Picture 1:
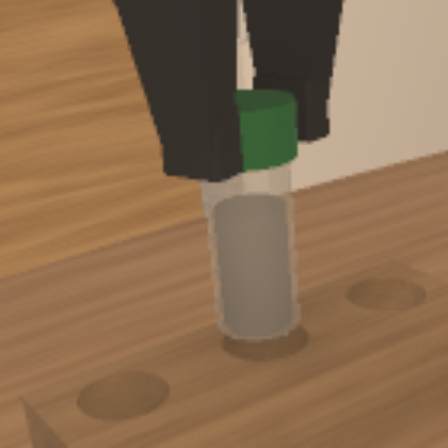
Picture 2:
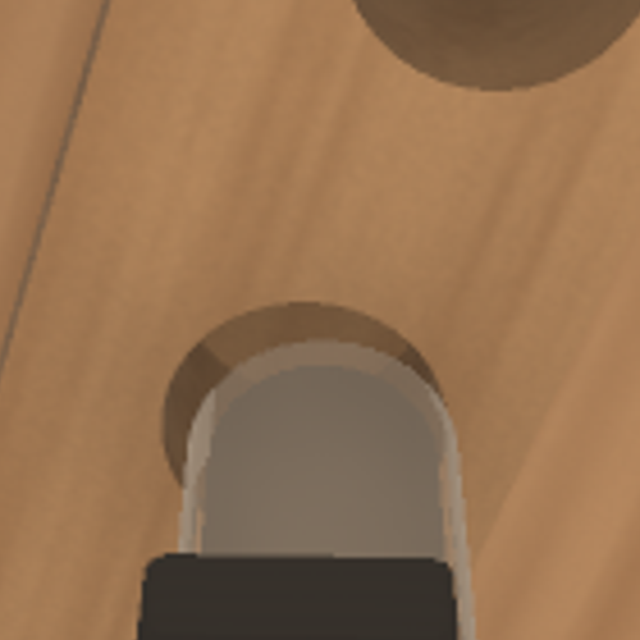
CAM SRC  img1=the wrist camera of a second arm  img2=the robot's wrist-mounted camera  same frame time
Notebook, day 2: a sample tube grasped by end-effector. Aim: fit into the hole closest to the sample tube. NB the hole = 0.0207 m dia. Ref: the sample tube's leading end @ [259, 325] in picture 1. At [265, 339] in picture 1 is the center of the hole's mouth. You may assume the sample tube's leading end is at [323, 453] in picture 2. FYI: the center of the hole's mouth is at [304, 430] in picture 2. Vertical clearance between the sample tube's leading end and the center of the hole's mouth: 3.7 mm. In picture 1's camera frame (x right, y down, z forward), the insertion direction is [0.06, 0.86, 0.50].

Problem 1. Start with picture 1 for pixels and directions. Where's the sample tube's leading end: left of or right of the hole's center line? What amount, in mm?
Left, 1.3 mm
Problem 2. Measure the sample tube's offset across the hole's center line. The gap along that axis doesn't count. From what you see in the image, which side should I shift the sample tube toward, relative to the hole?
The right
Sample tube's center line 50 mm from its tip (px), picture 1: [242, 117]
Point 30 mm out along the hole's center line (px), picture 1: [256, 220]
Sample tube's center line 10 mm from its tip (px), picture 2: [323, 531]
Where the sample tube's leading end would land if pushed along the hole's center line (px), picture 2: [323, 426]
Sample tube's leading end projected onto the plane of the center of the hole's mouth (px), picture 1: [260, 339]
